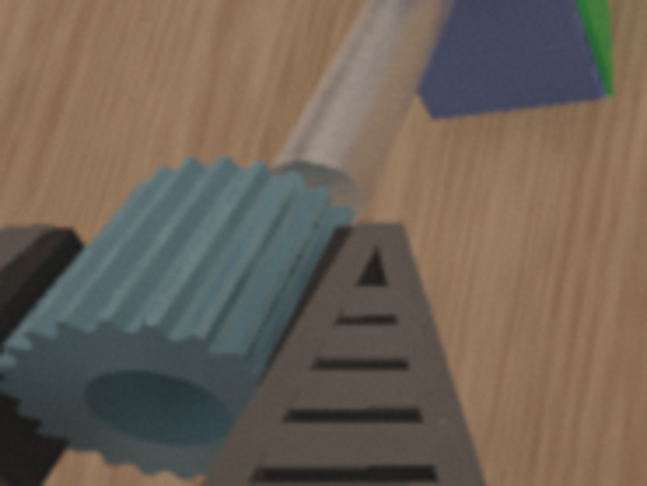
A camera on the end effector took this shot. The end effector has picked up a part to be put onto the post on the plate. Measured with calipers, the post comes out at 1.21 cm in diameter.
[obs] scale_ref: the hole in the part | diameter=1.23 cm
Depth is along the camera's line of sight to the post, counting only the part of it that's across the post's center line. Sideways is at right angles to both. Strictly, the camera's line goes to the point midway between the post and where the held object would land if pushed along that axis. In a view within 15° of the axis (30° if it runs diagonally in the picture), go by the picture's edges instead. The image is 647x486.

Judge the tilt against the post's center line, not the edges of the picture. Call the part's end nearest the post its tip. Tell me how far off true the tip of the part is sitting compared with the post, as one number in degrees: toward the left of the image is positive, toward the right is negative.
-2°
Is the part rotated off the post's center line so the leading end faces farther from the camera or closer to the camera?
farther
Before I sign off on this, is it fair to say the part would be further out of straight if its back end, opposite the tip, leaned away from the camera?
No
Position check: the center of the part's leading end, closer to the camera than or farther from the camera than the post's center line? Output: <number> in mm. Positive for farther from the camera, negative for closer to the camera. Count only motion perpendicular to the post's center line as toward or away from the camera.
-0.1
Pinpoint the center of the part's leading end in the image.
(258, 244)
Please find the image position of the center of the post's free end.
(317, 195)
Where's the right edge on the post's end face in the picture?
(365, 213)
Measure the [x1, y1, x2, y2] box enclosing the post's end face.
[265, 161, 368, 226]
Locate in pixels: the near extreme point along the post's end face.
(332, 167)
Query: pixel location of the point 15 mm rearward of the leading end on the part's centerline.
(188, 361)
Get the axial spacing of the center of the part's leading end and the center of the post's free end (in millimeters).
8.9
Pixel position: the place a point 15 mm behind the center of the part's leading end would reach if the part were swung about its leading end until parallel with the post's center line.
(191, 369)
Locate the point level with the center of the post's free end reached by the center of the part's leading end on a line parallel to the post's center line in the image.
(290, 184)
